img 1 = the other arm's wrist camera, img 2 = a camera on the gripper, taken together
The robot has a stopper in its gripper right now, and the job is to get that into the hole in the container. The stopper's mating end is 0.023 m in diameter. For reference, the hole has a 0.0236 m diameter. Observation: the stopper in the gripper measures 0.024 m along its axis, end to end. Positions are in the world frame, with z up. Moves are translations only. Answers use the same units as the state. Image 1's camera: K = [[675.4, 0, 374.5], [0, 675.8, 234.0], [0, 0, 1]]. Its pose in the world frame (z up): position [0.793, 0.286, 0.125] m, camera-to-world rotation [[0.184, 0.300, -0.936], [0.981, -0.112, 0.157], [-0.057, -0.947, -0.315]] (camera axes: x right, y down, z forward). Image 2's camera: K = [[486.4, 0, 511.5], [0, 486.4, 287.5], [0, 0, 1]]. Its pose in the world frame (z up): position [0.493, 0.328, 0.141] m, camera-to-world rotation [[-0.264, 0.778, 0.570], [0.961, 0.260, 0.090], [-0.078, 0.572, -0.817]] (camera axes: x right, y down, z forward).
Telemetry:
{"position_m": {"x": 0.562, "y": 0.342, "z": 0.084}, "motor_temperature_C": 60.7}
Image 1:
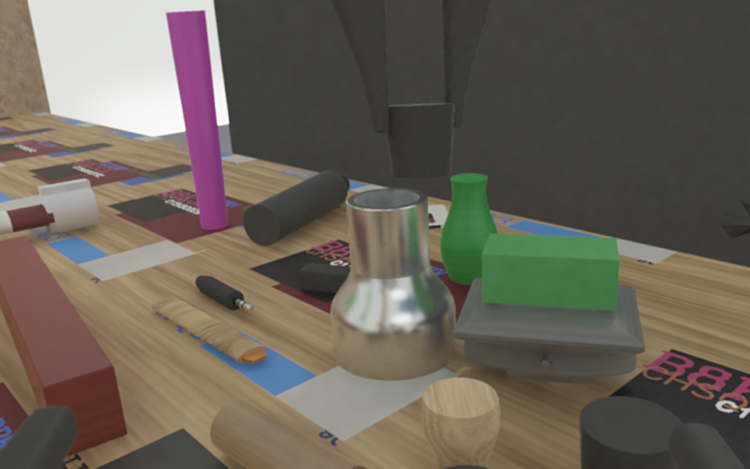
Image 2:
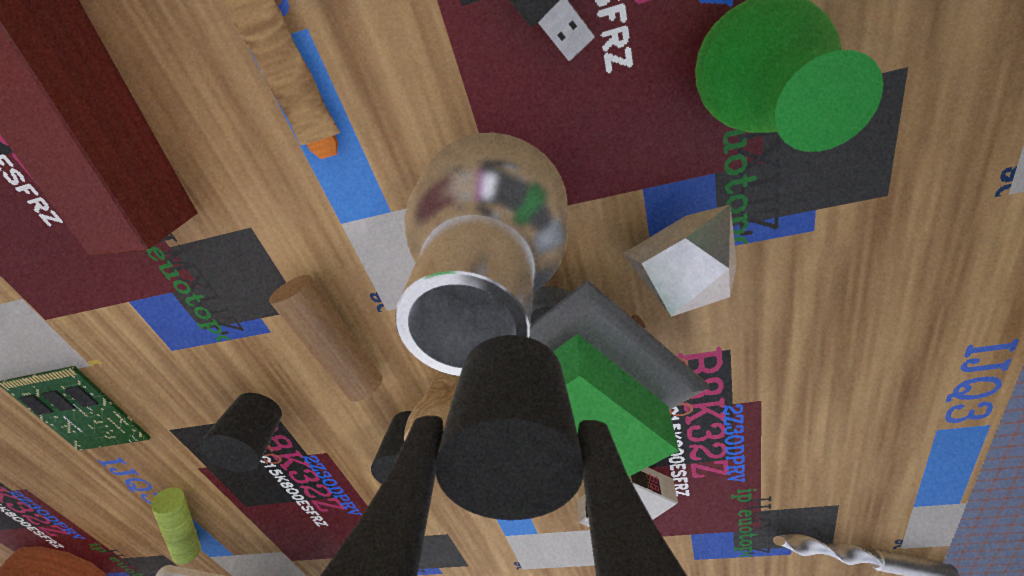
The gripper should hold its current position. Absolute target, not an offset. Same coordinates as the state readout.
{"x": 0.562, "y": 0.342, "z": 0.084}
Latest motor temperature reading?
60.7 C
